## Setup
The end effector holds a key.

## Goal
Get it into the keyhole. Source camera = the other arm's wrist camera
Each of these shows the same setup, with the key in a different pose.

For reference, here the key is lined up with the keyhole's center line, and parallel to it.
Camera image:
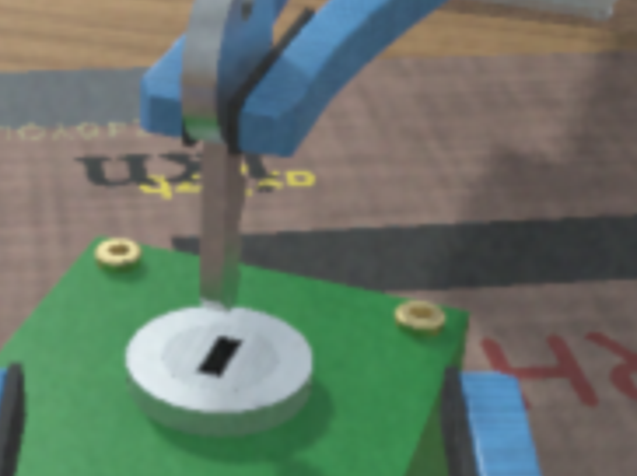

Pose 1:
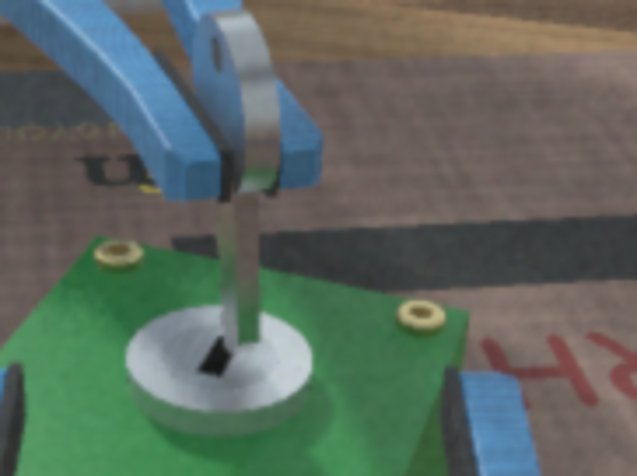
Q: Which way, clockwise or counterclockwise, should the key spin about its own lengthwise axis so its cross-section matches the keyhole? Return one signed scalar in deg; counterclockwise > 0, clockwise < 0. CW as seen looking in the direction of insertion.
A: -37
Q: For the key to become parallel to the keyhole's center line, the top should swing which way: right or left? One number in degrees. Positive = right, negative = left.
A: 3
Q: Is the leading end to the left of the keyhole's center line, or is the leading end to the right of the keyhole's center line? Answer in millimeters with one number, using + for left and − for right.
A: -2
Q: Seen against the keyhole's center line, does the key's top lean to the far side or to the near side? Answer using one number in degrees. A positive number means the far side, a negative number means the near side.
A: -1
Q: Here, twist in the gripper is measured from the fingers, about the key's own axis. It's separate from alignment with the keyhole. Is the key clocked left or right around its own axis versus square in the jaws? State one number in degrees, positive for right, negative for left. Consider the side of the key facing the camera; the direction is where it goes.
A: 0
